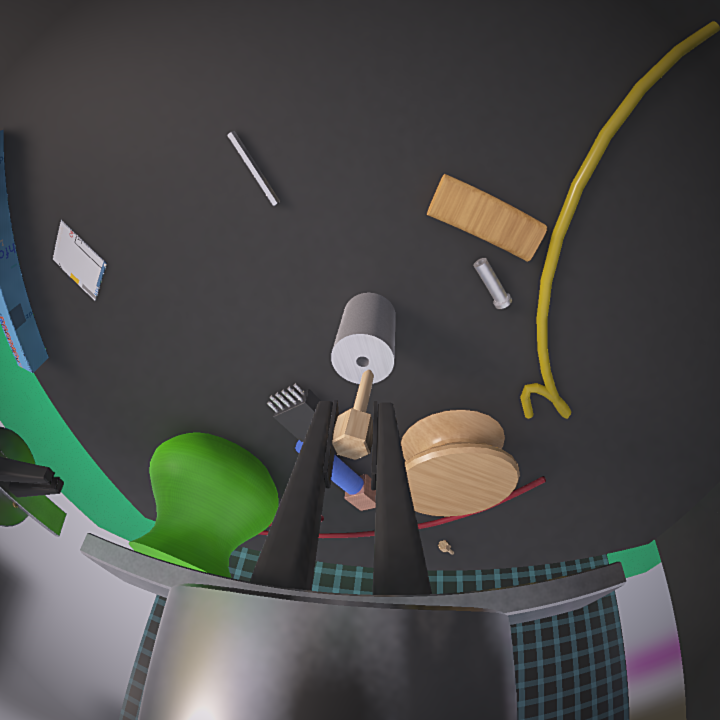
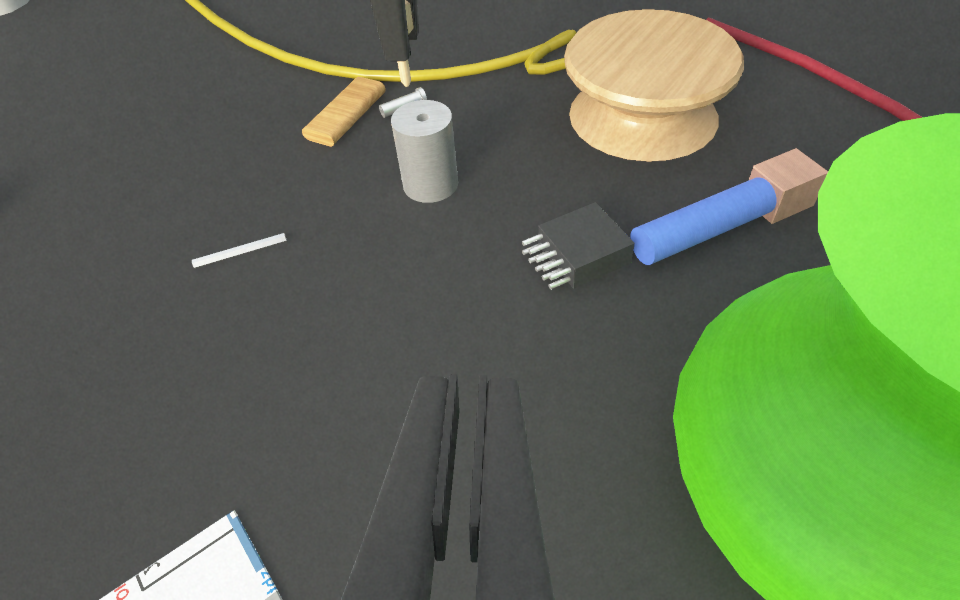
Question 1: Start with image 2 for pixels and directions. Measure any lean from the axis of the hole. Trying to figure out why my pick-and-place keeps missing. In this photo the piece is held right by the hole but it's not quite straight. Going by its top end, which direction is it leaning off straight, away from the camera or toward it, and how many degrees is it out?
Toward the camera, 4.0°
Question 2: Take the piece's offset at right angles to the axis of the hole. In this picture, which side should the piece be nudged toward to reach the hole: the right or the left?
It should be nudged toward the right.
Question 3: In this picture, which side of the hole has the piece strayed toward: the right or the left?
It has strayed toward the left.
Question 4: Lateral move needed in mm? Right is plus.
4.4 mm
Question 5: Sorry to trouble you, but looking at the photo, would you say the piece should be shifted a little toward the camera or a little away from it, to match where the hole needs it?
toward
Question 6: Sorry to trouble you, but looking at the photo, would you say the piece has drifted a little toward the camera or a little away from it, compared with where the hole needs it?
away
